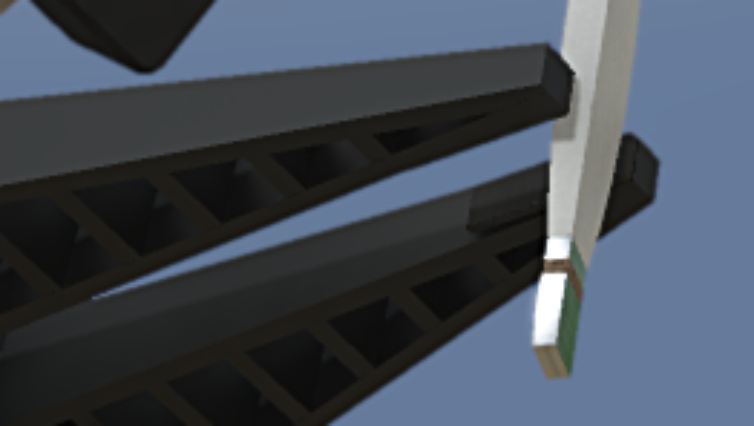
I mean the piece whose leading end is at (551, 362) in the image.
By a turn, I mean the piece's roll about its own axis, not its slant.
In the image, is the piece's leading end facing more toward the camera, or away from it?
toward
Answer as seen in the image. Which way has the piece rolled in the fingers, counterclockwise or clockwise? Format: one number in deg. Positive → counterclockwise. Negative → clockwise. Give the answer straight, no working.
-19
